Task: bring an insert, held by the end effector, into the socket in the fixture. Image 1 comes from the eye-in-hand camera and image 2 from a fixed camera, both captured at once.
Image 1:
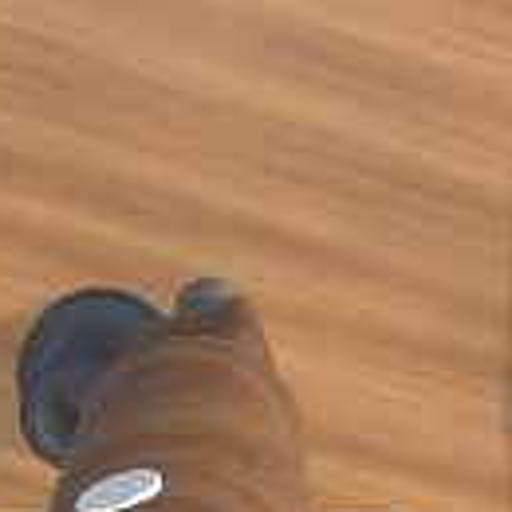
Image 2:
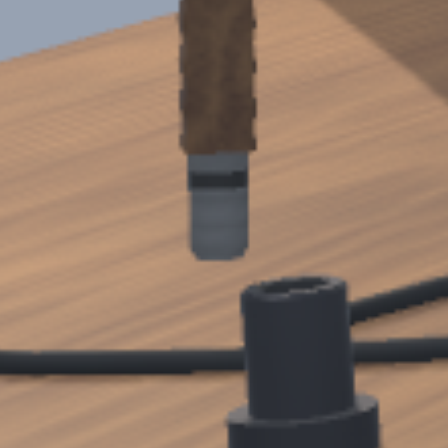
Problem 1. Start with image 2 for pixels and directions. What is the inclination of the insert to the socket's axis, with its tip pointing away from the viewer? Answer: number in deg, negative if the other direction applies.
0
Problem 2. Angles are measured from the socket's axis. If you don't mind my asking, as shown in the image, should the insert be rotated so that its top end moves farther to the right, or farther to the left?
Its top end should move 3° farther to the left.
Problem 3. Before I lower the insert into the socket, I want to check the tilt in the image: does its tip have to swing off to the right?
Yes
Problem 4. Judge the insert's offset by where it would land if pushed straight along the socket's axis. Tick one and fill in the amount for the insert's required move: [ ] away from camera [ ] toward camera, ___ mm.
Toward camera, 13 mm
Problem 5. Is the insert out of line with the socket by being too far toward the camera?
No
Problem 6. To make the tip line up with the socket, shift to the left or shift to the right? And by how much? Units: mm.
right, 7 mm
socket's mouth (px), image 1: [79, 418]
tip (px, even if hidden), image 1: [211, 307]
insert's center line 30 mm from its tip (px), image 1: [190, 455]
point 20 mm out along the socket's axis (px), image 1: [42, 507]
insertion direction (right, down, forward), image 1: [0.00, -0.29, 0.96]
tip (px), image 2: [219, 256]
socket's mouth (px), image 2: [293, 285]
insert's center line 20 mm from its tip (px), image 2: [216, 43]
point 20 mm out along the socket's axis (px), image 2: [277, 67]
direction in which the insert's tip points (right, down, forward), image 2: [0.01, 1.00, 0.00]
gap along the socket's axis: 1 mm
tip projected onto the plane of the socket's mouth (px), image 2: [220, 268]
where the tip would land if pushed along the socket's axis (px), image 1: [212, 303]
